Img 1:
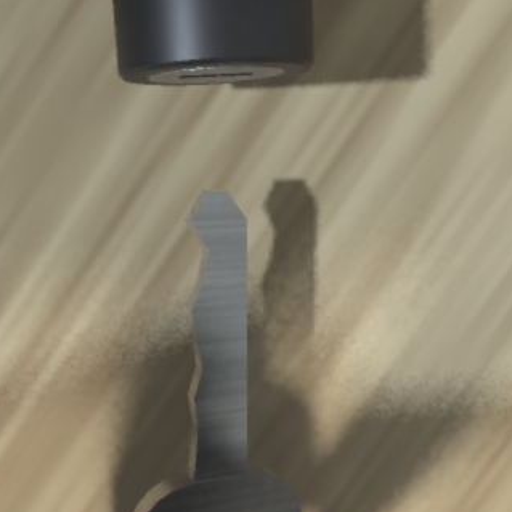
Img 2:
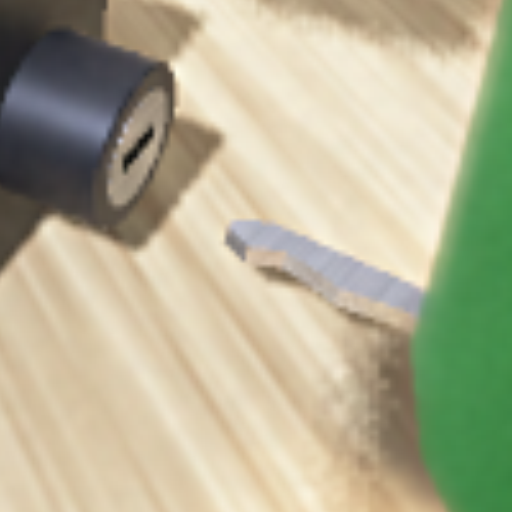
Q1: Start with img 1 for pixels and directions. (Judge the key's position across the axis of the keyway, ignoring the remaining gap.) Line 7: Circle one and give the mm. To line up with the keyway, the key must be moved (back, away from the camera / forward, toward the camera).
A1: Forward, toward the camera, 5.8 mm
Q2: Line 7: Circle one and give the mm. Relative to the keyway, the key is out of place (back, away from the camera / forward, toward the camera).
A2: Back, away from the camera, 5.8 mm
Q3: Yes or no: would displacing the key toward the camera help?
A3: Yes
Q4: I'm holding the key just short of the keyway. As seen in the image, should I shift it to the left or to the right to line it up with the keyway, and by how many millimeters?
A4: To the right, 0.8 mm
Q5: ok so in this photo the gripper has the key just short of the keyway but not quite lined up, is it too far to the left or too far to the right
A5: too far to the left
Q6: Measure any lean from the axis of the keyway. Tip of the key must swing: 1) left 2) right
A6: 1
